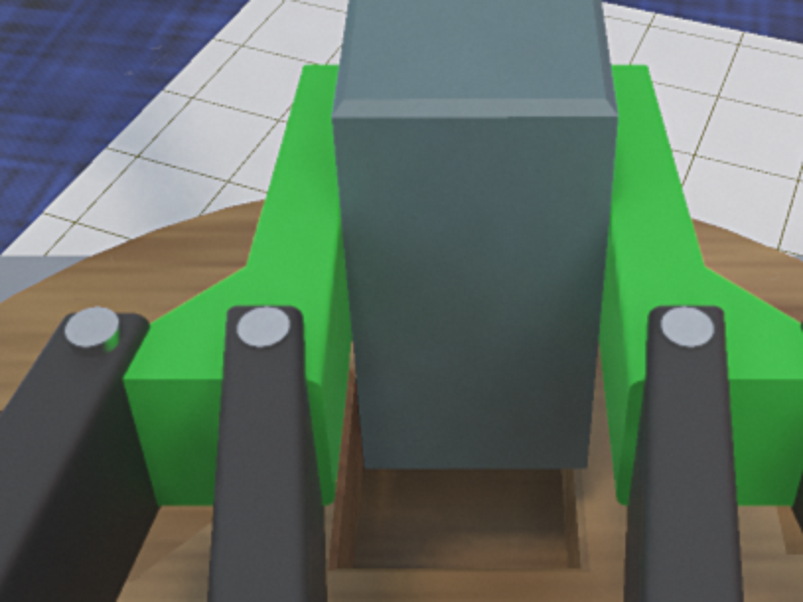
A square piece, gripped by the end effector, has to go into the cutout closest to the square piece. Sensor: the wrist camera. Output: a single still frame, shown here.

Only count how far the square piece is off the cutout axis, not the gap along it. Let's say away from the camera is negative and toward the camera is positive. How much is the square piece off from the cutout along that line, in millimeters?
-3.6 mm

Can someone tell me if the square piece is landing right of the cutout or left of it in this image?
It's landing right of it.
